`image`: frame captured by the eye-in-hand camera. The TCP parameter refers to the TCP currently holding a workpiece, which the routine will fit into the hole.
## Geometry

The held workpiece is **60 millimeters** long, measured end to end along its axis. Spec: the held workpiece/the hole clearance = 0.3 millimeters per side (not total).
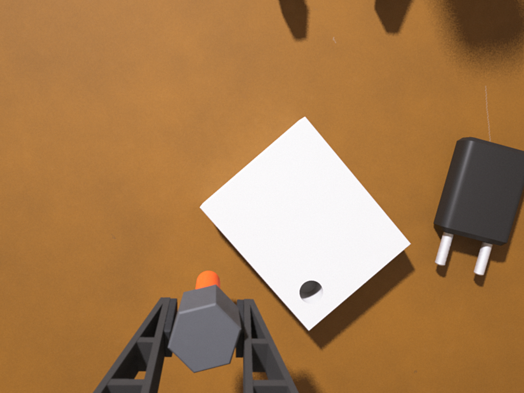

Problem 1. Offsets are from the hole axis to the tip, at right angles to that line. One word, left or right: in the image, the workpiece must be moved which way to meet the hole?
right

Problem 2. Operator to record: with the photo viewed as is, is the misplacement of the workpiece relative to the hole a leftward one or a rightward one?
Leftward

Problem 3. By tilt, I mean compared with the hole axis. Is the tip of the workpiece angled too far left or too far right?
Too far left

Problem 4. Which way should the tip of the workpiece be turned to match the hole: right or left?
Right

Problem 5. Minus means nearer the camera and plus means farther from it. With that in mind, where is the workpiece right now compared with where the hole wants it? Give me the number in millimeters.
-13.4 mm

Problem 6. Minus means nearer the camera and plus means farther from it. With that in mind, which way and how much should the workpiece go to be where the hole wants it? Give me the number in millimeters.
+13.4 mm

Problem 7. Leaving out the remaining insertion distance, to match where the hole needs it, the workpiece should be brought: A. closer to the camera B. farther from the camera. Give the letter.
B
